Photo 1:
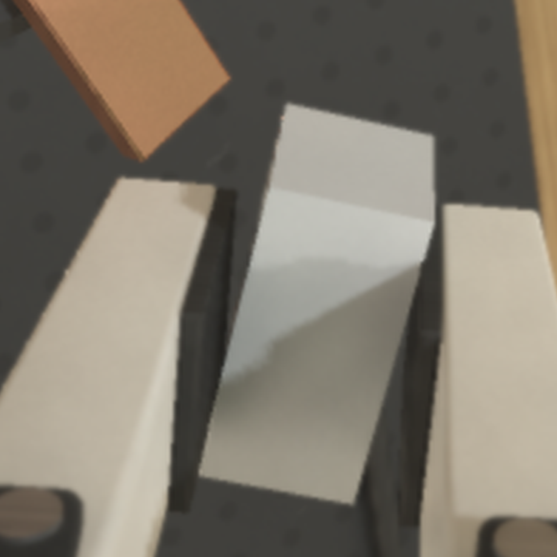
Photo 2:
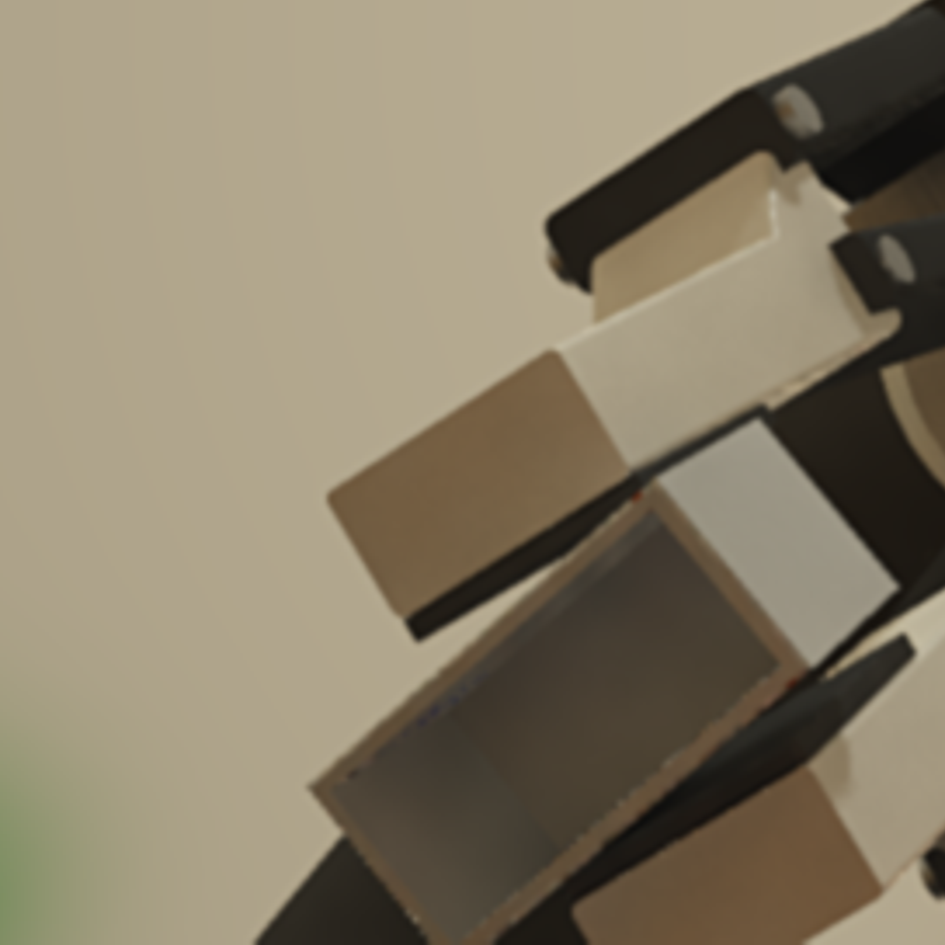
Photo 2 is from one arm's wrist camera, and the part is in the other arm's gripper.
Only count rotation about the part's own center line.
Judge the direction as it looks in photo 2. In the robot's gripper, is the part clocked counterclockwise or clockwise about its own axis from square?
Counterclockwise
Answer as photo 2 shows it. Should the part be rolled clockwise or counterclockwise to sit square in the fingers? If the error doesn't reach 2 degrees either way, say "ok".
Clockwise
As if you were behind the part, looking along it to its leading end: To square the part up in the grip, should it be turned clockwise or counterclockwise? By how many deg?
Counterclockwise, 9 degrees
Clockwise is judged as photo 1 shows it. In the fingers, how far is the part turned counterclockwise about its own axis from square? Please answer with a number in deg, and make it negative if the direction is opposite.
-9
